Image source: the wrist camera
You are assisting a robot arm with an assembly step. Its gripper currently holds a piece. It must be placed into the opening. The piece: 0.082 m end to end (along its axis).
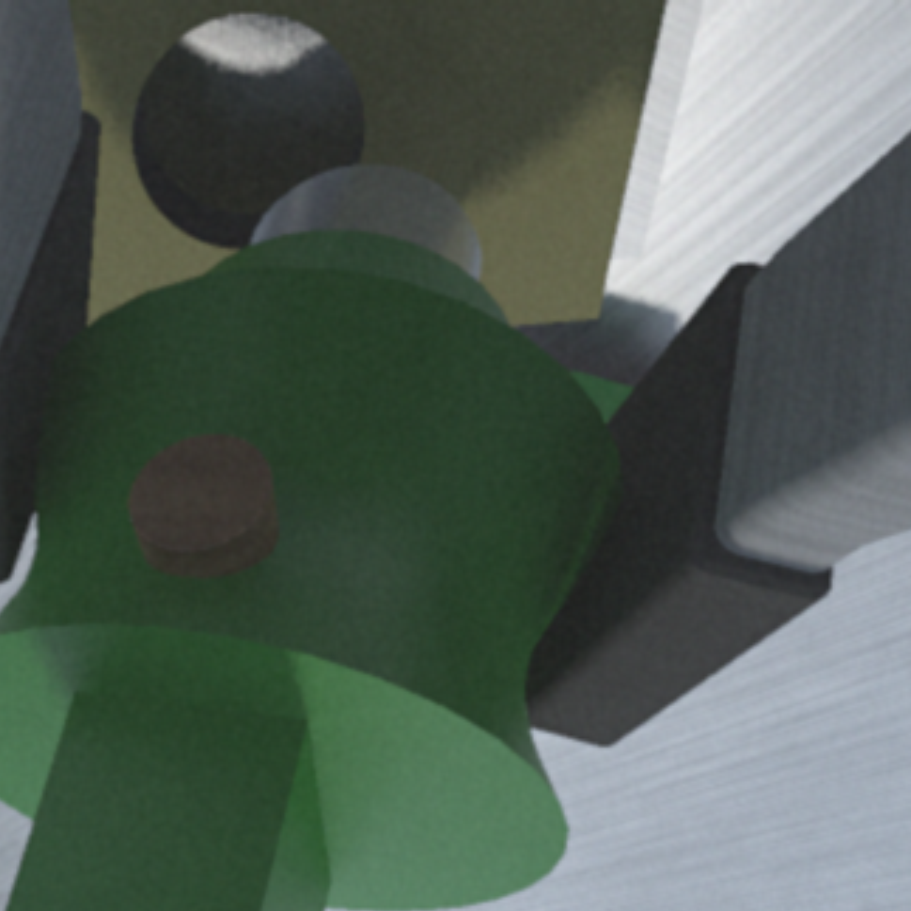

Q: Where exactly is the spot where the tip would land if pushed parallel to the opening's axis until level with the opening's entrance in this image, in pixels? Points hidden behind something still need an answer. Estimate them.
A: (371, 206)

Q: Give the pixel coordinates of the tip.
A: (361, 266)

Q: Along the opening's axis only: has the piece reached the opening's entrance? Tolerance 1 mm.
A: no

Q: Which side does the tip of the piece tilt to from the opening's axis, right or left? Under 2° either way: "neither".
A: right

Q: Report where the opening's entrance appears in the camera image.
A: (244, 144)

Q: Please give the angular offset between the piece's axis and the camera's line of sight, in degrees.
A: 42

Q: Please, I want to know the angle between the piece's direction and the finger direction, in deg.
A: 90

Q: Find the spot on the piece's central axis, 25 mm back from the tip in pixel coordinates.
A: (303, 485)

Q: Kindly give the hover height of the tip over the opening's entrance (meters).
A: 0.0083

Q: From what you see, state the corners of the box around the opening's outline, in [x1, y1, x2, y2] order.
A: [132, 13, 363, 250]

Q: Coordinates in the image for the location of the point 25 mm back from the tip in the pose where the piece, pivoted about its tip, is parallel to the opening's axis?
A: (328, 473)

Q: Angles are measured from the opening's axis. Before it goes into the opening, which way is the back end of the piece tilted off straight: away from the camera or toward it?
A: The back end is tilted 4° away from the camera.

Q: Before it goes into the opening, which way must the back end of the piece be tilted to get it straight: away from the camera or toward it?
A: The back end must be tilted 4° toward the camera.

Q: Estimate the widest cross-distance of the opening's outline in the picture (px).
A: 240

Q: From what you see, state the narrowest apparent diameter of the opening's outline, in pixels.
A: 228

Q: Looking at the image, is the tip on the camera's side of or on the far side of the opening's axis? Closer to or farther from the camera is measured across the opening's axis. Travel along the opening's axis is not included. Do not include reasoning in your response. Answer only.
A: far side
